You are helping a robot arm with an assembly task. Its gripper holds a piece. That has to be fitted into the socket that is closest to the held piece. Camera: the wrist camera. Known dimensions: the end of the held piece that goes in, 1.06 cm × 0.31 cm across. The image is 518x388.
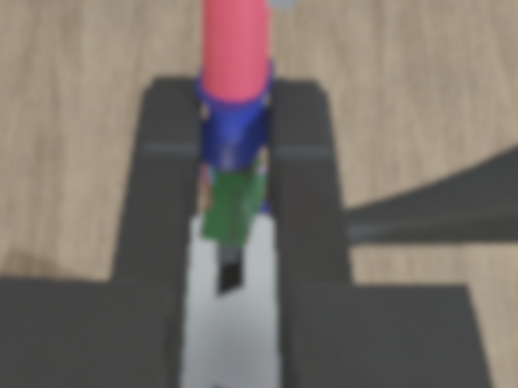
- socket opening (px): x=231, y=266

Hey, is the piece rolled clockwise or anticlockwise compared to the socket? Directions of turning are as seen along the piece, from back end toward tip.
clockwise

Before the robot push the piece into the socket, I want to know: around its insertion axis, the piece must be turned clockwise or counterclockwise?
Counterclockwise
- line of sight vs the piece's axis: 45 degrees
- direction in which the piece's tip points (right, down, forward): [-0.02, 0.80, 0.60]

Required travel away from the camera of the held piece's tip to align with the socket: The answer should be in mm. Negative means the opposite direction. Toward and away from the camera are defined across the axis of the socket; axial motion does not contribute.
3.4

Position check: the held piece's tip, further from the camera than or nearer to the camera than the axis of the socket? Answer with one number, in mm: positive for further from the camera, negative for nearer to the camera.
-3.4
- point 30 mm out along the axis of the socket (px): x=233, y=146
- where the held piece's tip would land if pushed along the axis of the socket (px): x=232, y=282
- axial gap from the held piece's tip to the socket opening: 11.0 mm
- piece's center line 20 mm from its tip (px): x=234, y=145
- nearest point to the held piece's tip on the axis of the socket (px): x=231, y=227

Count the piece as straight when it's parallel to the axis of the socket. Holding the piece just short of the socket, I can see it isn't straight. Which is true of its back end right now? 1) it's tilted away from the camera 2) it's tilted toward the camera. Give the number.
1
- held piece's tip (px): x=232, y=244
